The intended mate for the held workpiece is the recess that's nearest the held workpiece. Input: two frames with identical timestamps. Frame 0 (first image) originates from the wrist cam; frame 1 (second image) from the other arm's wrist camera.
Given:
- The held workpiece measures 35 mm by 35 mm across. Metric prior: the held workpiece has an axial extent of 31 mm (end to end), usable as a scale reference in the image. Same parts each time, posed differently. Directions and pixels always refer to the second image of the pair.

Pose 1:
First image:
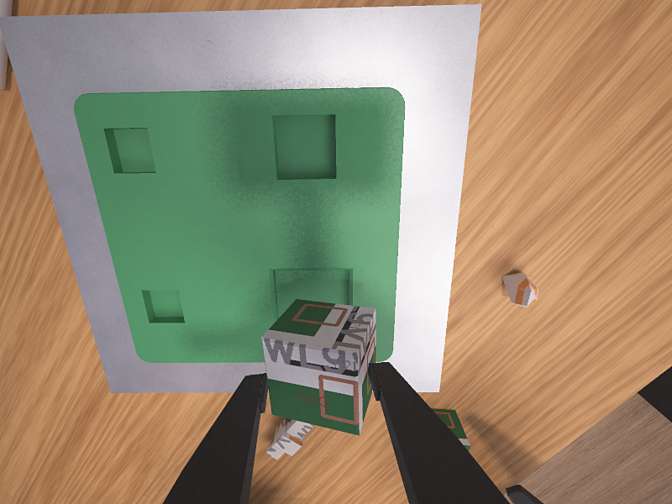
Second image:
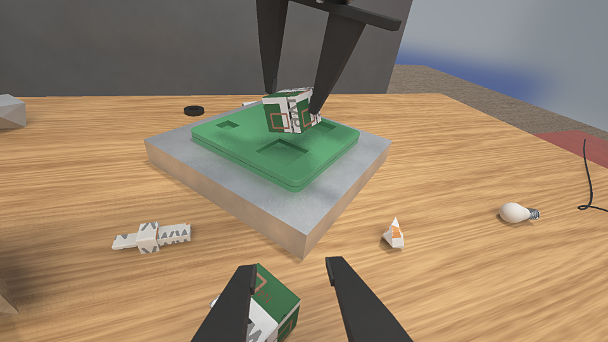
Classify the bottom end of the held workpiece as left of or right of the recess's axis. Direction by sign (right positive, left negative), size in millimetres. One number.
10.7

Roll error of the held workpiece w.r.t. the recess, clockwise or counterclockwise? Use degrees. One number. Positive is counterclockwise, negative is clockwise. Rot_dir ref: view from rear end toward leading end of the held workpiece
1

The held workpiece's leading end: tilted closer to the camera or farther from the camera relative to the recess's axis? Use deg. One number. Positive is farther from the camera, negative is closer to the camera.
-9

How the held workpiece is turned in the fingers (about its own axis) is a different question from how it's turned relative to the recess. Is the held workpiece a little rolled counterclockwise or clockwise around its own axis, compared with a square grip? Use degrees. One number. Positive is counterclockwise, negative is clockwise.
0

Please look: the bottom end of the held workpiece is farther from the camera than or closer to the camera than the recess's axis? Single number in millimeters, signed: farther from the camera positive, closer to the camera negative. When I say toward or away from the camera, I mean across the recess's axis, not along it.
-7.5

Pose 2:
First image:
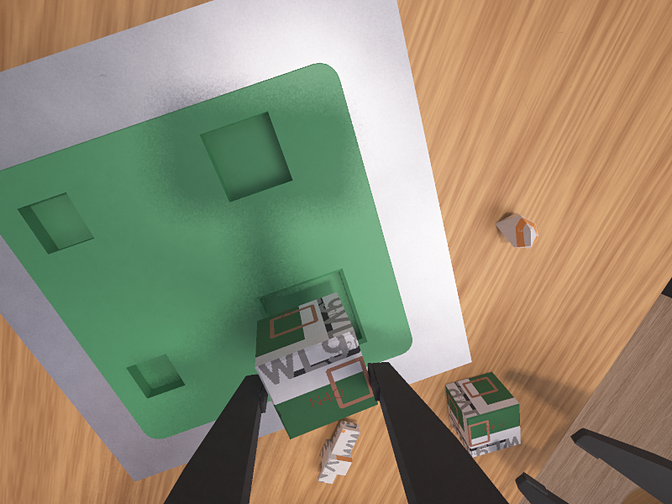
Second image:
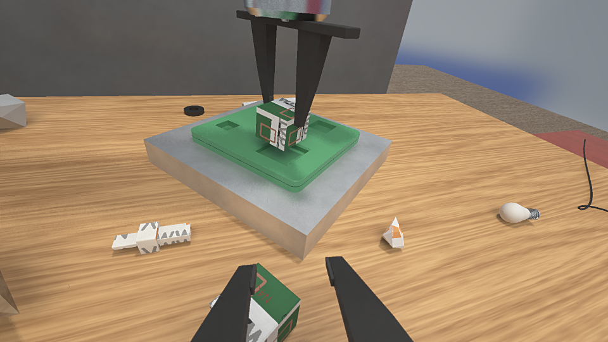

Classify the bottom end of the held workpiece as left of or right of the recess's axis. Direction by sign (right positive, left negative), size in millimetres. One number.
-2.1

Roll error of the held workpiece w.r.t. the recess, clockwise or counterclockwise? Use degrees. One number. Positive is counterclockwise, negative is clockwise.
-1

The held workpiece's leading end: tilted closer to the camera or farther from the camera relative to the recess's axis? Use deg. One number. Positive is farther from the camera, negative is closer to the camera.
3

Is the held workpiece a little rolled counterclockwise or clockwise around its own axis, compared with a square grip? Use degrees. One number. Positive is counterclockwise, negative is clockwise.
14

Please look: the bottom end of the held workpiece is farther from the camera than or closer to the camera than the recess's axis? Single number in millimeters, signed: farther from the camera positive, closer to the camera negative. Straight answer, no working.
1.4

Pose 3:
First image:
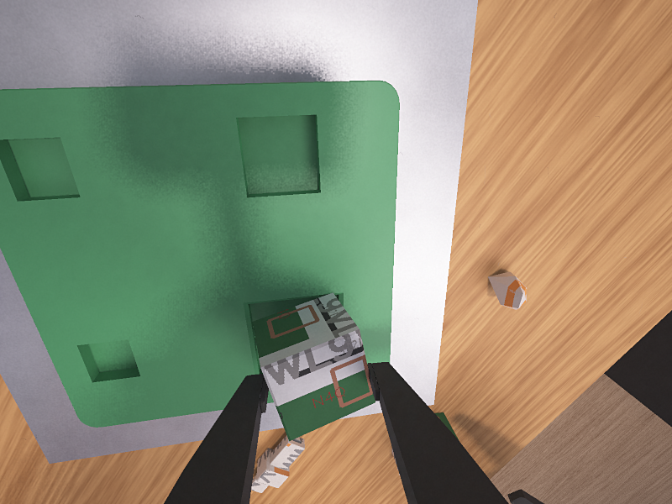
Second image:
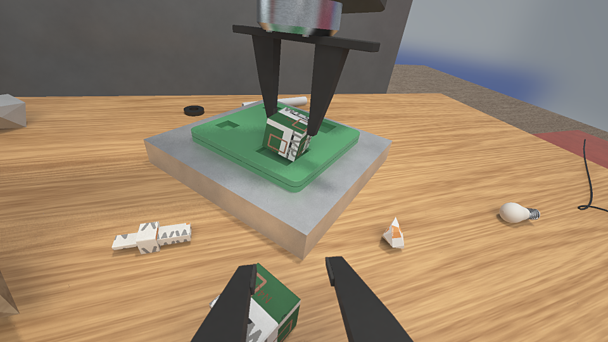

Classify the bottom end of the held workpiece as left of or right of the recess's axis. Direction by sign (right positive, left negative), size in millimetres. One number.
3.1

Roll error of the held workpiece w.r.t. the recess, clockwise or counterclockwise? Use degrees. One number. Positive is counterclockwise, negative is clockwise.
10

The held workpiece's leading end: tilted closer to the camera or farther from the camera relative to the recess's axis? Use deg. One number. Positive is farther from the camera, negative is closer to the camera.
3

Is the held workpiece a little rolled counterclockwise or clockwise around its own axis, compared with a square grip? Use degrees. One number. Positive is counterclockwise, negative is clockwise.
10

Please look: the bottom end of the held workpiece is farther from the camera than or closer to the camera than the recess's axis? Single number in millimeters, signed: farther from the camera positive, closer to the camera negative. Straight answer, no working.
0.0

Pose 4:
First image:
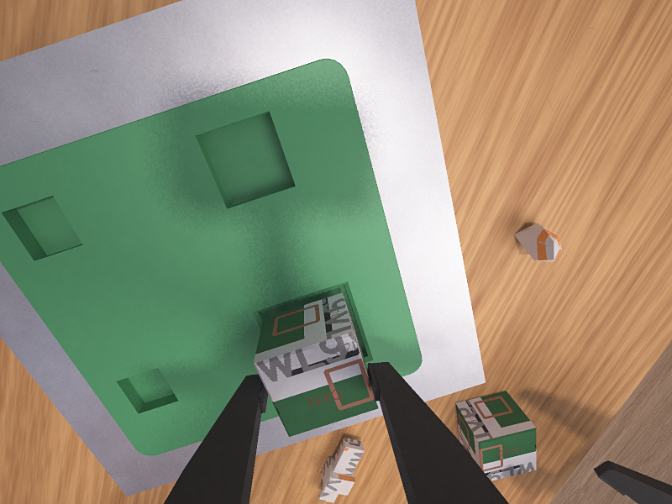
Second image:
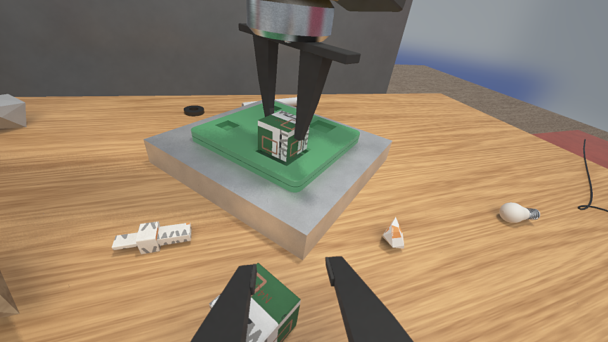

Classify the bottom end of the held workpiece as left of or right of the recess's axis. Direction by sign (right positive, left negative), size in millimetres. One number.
0.0

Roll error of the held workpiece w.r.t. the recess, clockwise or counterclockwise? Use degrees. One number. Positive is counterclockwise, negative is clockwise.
0

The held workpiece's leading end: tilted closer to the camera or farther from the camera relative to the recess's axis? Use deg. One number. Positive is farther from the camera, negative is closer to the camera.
0

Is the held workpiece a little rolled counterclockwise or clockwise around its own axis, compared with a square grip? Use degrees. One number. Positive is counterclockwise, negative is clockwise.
15

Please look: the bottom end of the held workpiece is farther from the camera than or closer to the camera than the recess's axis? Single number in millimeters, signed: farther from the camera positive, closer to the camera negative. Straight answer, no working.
0.0

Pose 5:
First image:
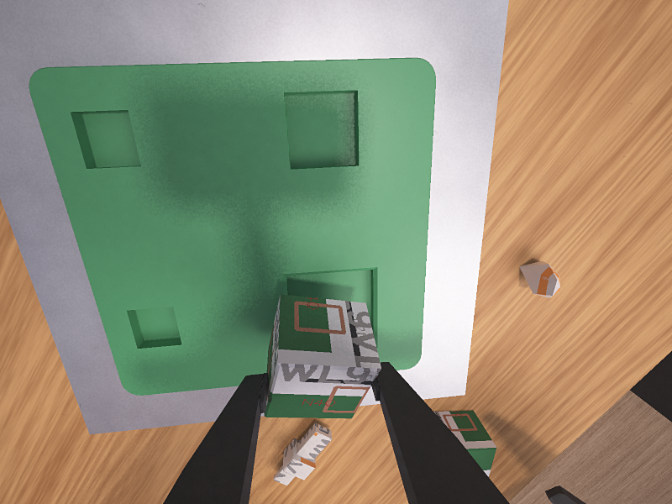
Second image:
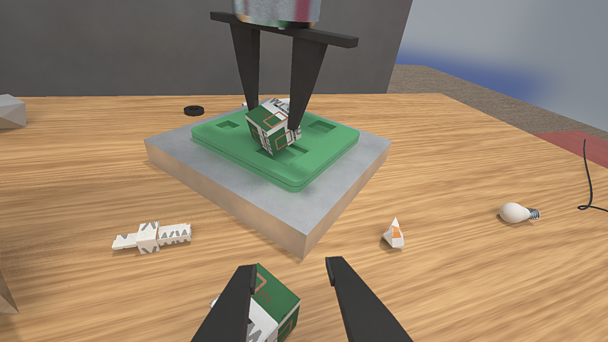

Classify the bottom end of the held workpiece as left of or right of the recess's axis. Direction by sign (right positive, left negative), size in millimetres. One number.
-6.4

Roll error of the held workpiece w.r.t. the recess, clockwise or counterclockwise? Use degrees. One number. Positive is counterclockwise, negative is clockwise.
-15

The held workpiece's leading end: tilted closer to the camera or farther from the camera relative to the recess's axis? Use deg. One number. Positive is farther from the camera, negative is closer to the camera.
16

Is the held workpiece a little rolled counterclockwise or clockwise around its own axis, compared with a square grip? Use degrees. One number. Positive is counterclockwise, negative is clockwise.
-15

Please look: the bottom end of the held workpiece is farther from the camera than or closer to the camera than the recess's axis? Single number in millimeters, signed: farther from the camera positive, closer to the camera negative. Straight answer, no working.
5.3

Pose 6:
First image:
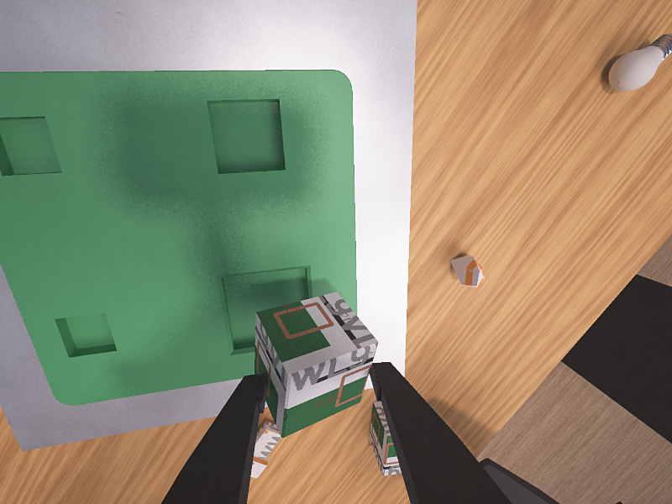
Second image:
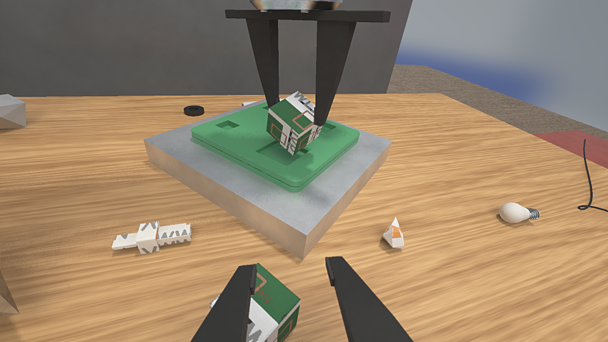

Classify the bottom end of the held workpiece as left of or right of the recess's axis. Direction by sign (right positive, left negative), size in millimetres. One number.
8.5

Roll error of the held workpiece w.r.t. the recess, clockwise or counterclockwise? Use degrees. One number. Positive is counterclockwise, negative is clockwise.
-6

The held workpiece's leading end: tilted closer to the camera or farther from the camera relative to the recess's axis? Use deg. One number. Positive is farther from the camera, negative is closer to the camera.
24

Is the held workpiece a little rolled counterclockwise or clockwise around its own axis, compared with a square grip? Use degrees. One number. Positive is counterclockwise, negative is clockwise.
-10

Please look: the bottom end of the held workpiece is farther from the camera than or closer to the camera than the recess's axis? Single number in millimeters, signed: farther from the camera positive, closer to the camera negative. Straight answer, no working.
-5.9
